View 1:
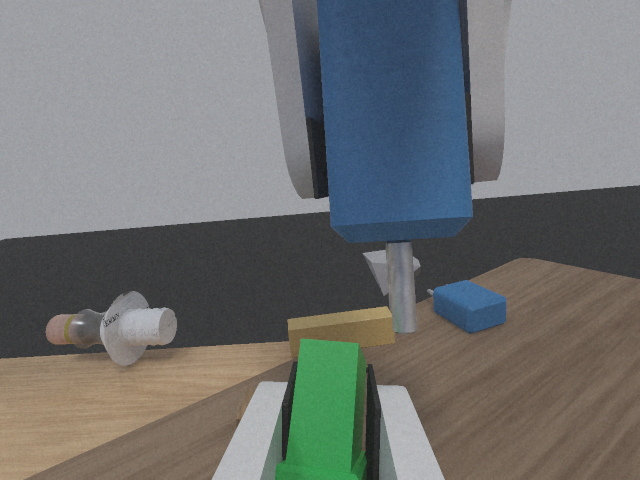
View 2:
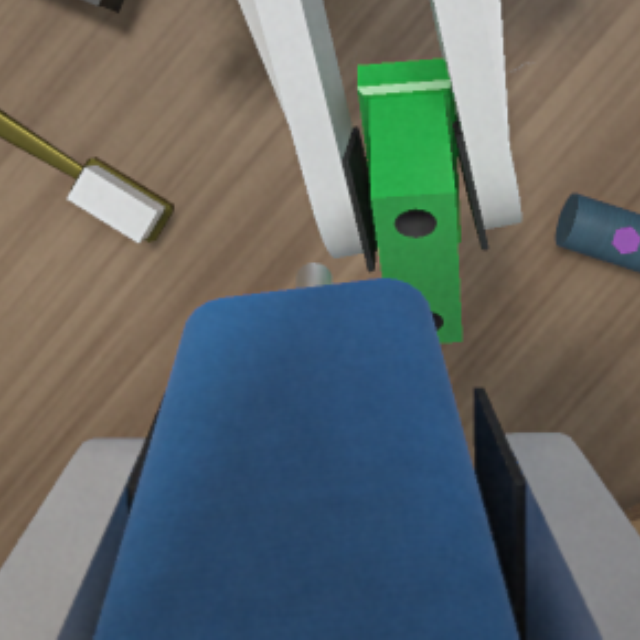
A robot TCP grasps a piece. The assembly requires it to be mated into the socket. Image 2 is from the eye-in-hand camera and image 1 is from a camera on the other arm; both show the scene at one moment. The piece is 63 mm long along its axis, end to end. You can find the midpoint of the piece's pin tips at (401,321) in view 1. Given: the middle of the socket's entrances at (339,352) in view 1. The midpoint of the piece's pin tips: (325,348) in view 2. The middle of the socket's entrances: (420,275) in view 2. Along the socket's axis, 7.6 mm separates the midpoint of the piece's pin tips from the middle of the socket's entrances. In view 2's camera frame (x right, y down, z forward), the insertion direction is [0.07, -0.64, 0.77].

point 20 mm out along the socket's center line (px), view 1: (346,257)
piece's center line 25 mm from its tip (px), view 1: (394,200)
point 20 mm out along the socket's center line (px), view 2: (430,427)
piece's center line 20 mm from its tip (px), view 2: (327,461)
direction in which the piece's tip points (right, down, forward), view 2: [0.03, -0.27, 0.96]
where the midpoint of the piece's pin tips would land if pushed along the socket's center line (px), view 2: (327,297)
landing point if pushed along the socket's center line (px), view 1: (401,359)
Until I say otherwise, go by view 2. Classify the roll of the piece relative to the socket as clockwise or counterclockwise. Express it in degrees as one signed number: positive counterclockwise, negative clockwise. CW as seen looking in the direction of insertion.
0.7
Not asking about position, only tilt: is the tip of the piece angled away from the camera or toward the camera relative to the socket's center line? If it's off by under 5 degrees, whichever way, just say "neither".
away
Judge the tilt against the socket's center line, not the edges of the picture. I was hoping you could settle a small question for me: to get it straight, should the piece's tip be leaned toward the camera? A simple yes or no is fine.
Yes
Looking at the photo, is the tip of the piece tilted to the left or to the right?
To the left.
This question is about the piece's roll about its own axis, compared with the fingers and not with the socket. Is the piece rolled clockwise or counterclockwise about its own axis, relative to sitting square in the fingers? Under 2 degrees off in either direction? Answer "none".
counterclockwise
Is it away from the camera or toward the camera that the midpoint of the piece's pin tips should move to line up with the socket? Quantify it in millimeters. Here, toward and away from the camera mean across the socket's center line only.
4.4 mm toward
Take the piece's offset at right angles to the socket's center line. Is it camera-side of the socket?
No.
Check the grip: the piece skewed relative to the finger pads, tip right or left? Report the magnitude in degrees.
0.0 degrees
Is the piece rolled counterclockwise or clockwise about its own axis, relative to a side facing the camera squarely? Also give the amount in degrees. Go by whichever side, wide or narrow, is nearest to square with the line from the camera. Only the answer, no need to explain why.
6.9 degrees counterclockwise
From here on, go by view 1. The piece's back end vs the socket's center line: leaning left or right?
left
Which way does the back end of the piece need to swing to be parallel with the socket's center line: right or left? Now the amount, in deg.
6.5 degrees right
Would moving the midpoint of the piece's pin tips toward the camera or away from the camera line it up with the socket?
toward
